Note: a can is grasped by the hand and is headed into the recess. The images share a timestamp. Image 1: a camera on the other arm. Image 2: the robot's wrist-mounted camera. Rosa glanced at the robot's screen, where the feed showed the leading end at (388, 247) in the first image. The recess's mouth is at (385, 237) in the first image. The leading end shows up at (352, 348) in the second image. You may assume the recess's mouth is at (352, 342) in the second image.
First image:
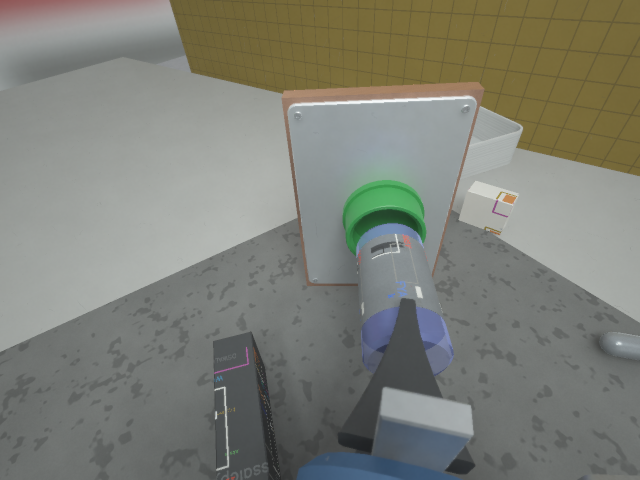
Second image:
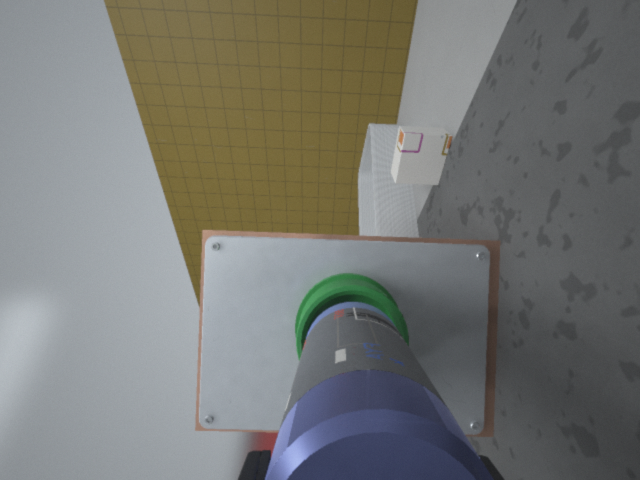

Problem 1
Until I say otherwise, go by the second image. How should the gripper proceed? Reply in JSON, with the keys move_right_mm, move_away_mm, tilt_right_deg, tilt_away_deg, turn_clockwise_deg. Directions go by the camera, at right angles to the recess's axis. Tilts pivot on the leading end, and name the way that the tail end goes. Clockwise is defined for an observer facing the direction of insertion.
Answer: {"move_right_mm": 0.7, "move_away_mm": 1.0, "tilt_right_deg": 3, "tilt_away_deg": 1, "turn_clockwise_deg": 0}
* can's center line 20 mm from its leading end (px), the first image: (392, 271)
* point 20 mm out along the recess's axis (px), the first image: (388, 262)
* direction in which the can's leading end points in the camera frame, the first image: [0.05, -0.66, 0.75]
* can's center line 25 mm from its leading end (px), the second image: (357, 380)
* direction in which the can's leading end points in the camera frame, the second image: [0.03, 0.01, 1.00]
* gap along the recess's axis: 9 mm
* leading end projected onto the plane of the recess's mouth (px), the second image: (350, 340)
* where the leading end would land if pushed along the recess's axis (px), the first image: (386, 236)
